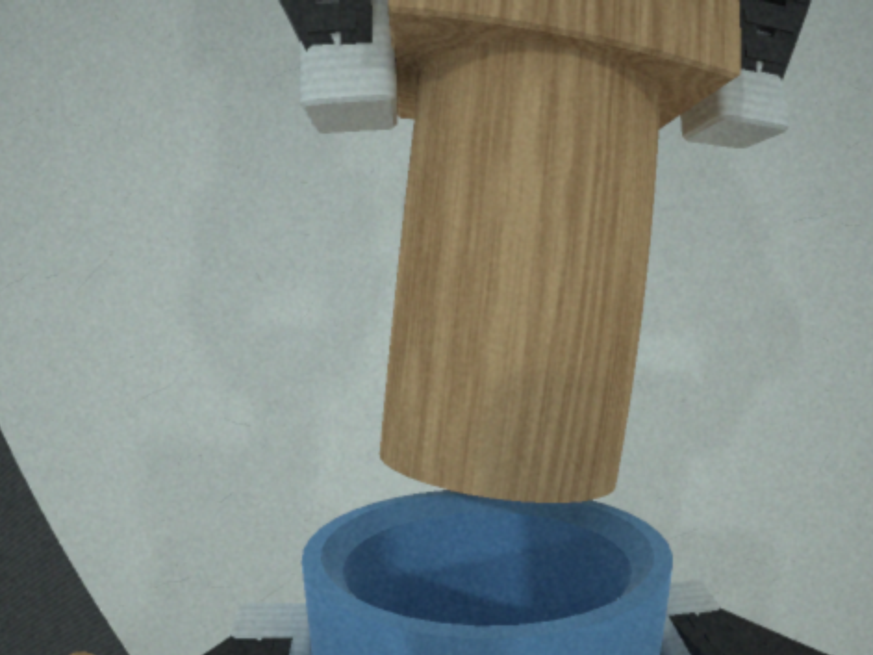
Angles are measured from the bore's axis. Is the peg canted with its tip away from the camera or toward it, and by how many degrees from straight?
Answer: Tip toward the camera, 2°

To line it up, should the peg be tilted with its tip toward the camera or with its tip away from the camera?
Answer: Tilt it 2° with its tip away from the camera.

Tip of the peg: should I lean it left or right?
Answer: Right.

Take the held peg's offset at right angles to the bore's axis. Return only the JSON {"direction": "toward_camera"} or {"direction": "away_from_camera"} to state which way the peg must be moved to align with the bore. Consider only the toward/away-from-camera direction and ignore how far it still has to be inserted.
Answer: {"direction": "toward_camera"}

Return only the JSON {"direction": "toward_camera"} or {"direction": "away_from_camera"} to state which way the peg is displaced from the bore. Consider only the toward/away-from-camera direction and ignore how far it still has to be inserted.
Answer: {"direction": "away_from_camera"}

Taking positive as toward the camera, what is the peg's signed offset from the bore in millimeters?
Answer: -14 mm

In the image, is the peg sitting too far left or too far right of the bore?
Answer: Right
